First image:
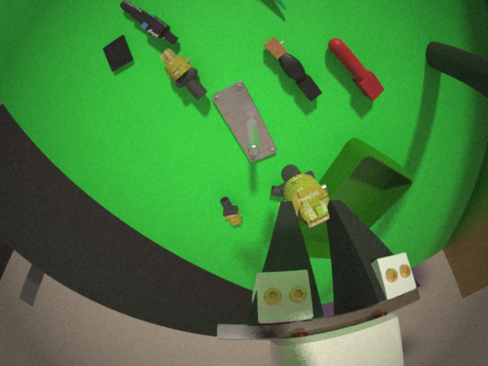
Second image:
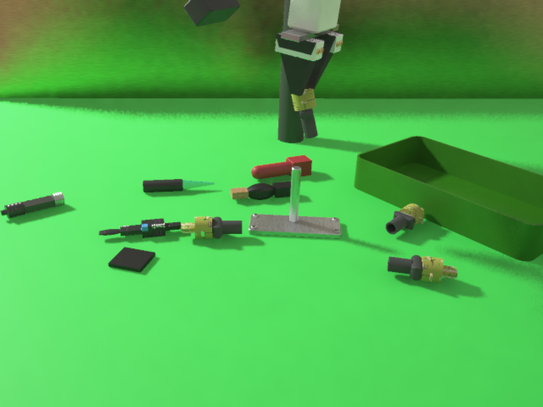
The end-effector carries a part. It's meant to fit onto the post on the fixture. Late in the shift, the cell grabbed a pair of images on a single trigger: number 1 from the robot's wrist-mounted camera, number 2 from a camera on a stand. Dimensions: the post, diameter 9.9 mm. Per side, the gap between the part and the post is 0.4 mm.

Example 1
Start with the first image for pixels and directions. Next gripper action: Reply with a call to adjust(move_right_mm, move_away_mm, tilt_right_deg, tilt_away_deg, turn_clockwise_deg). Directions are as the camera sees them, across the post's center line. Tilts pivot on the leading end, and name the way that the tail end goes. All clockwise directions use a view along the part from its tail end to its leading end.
adjust(-25.4, -8.9, -5, 17, 0)
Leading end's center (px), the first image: [290, 173]
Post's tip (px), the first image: [254, 151]
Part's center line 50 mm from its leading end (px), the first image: [310, 206]
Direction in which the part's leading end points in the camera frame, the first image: [-0.01, -0.41, 0.91]
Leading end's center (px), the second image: [311, 136]
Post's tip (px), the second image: [296, 167]
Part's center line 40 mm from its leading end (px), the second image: [303, 99]
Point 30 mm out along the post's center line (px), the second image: [298, 140]
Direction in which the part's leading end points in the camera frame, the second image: [0.22, 0.93, 0.29]
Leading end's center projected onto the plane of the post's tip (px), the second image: [309, 160]
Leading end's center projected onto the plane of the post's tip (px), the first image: [284, 154]
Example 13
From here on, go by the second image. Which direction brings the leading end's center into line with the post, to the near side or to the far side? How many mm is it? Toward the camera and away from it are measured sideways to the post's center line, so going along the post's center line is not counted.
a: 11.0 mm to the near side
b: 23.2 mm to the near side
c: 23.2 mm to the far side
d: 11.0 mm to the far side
b
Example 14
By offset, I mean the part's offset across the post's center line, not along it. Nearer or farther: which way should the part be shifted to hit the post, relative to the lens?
Nearer
